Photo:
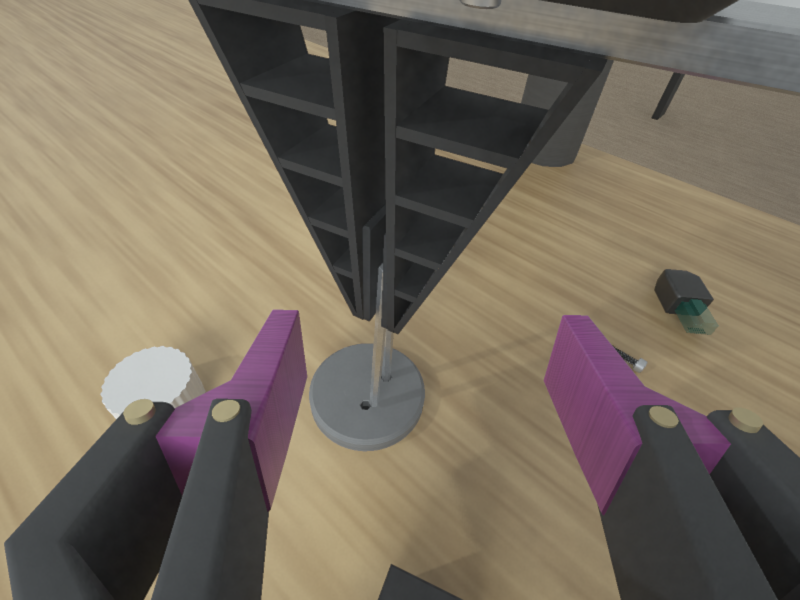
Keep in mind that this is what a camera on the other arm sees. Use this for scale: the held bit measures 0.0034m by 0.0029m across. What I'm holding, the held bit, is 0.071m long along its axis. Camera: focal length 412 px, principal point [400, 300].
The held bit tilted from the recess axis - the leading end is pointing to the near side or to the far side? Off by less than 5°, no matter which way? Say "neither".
neither

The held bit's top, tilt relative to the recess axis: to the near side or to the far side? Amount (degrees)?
1.3° to the near side

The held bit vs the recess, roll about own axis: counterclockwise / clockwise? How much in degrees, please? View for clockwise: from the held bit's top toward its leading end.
Hard to tell from this view: somewhere between 3.0° clockwise and 27.0° counterclockwise. A closer look or another angle would help.

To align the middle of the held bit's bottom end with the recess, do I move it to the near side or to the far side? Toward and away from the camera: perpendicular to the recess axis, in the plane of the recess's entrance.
far side

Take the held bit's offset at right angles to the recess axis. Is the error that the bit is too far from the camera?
No

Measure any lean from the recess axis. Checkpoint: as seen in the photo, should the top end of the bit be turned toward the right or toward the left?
left
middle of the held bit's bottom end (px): [373, 403]
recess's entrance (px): [365, 405]
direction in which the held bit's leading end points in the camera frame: [-0.09, 0.67, 0.74]
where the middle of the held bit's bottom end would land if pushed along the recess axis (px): [373, 406]
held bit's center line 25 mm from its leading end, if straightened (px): [374, 366]
